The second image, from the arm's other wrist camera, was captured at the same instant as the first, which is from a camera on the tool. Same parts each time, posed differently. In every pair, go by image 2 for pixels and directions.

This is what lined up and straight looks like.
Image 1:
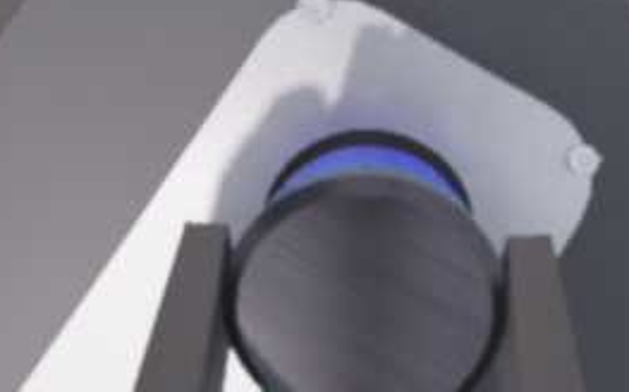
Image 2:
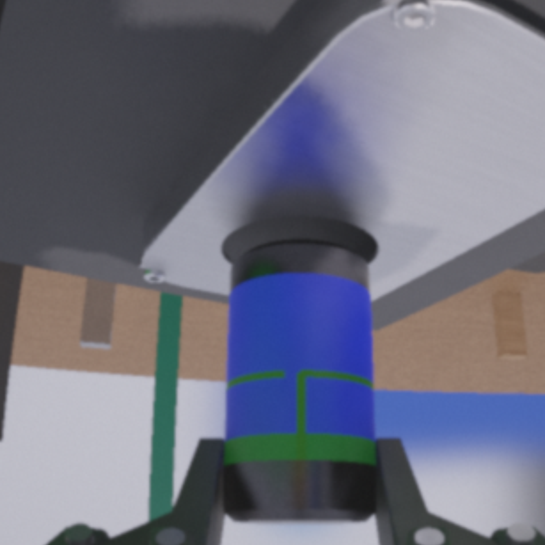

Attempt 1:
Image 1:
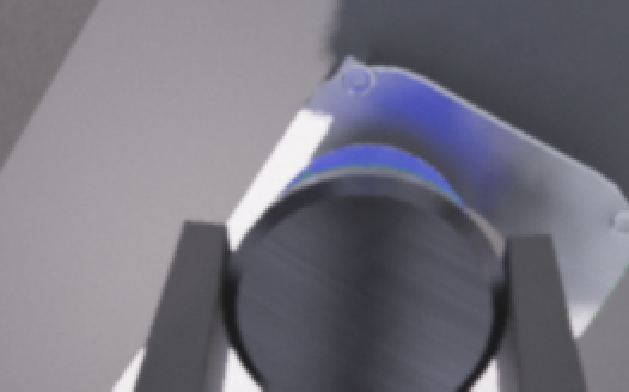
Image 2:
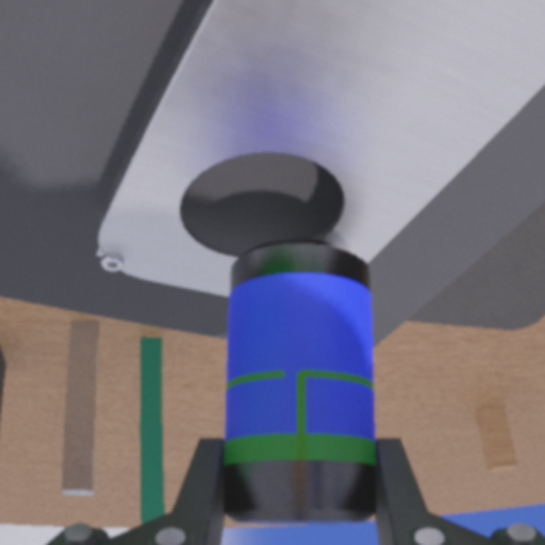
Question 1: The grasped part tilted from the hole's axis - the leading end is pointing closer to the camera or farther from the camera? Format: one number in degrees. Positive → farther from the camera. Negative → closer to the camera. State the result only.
-12

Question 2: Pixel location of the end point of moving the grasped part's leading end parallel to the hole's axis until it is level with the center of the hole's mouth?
(297, 242)

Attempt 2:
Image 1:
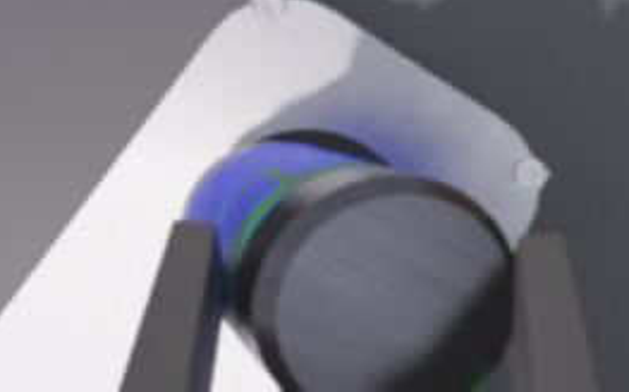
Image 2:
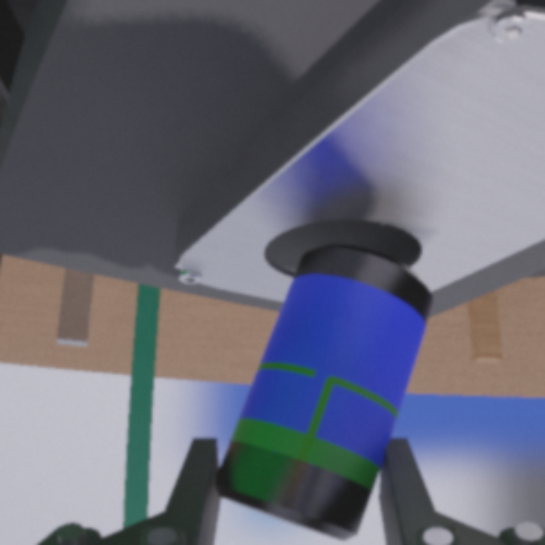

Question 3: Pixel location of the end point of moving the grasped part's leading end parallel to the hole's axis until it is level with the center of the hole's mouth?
(368, 255)
